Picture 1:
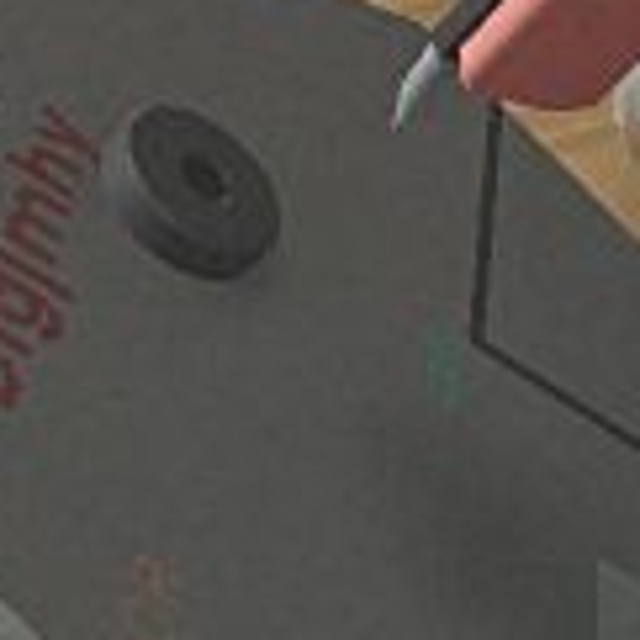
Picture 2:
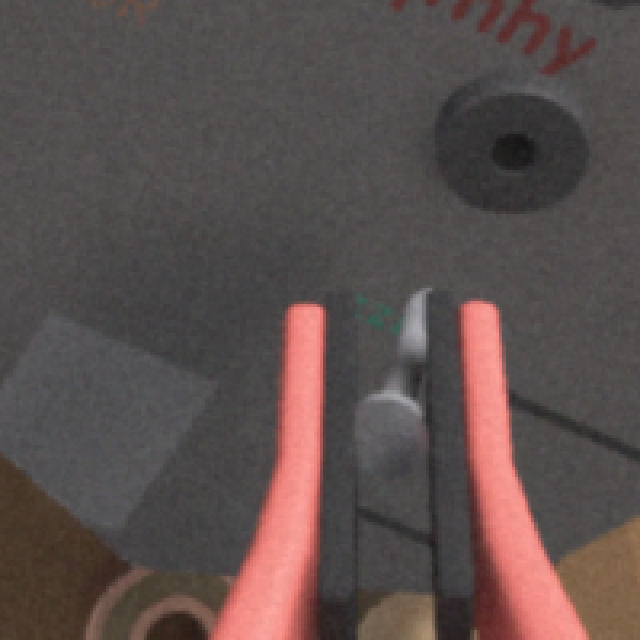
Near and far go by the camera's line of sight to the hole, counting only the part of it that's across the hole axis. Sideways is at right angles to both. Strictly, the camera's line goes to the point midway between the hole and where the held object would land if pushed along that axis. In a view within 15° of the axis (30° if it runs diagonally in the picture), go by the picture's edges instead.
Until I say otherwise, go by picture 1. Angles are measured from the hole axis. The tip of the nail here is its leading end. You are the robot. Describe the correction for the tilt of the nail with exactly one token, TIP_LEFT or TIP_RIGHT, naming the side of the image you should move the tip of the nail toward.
TIP_LEFT
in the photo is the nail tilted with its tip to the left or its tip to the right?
right
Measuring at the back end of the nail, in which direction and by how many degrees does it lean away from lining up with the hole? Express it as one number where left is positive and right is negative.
+6°
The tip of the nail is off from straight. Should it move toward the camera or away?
toward
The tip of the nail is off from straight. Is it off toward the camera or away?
away
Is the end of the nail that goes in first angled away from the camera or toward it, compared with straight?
away
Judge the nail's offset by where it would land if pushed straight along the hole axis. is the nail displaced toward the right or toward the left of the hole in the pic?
toward the right
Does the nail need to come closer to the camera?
No.
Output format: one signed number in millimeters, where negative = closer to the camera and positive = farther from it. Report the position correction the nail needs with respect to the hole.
4.2
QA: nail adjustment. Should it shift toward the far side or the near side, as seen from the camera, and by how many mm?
Far side, 4.2 mm
